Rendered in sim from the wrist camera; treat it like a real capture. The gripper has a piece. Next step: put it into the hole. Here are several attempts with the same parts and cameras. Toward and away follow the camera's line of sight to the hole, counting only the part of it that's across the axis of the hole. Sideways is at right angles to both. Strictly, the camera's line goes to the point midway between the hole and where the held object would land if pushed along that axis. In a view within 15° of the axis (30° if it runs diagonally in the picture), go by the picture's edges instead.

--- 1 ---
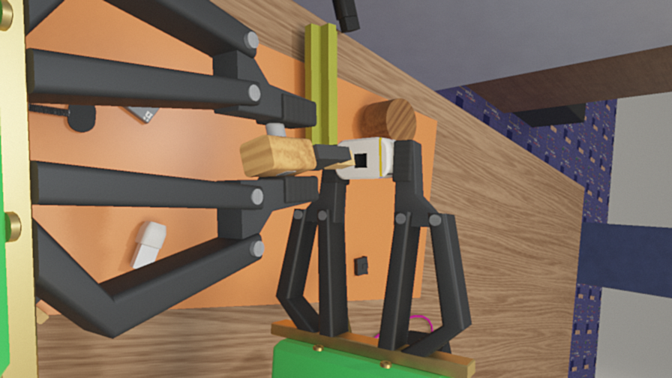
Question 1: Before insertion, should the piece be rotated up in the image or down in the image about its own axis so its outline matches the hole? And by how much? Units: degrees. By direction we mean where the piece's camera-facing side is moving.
Down, 14°
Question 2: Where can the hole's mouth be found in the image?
[360, 160]
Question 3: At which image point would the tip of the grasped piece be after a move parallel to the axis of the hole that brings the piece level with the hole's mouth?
[362, 160]
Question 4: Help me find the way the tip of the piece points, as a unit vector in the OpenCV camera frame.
[0.54, -0.04, 0.84]

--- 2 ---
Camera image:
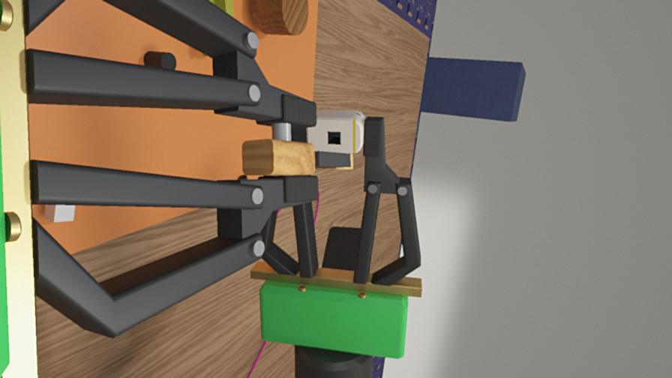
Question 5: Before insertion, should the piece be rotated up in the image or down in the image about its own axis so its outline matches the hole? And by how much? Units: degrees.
Down, 9°
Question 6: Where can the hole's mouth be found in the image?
[334, 138]
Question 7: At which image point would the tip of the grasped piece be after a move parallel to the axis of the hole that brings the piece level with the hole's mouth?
[357, 139]
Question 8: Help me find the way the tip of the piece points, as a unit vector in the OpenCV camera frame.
[0.52, -0.03, 0.85]
